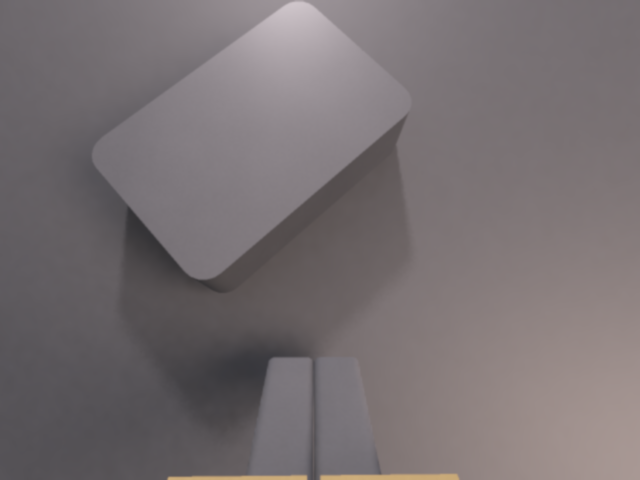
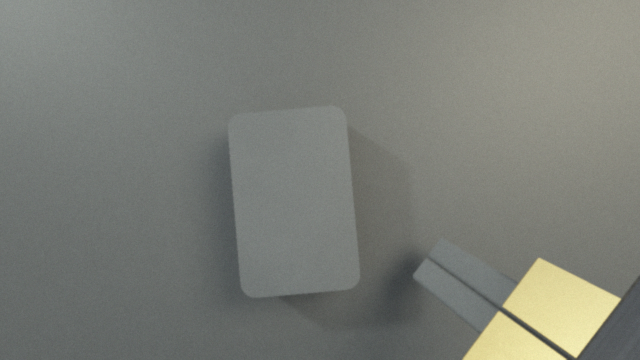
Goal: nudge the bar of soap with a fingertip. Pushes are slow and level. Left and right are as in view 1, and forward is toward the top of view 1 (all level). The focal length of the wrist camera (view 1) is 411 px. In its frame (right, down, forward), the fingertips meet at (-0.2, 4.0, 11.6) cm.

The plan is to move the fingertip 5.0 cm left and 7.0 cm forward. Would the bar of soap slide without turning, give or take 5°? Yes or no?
No
